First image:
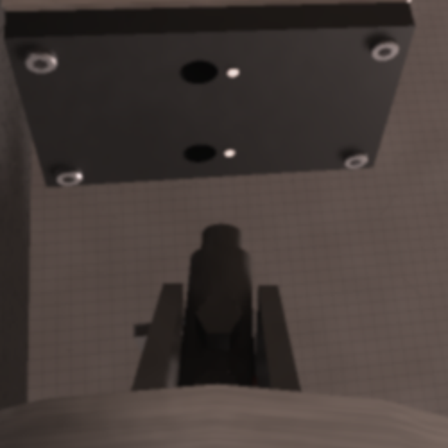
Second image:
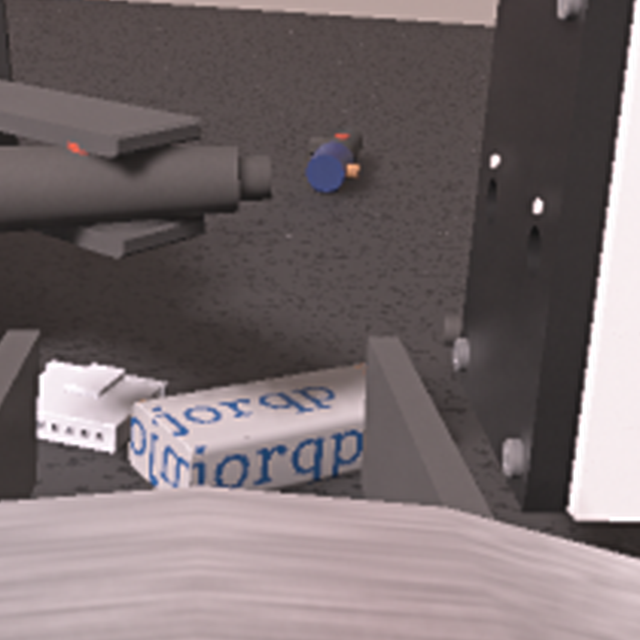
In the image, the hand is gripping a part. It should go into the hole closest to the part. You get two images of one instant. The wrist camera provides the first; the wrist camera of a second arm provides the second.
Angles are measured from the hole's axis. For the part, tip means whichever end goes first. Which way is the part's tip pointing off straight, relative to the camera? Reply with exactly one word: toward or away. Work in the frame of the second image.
toward
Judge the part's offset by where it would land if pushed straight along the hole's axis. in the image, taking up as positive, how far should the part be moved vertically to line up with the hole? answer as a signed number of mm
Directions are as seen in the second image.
-1.6 mm
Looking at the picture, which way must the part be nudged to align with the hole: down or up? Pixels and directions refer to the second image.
Down
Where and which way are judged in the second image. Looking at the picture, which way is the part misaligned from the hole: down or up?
Up
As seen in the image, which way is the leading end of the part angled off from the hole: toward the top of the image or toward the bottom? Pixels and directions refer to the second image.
top
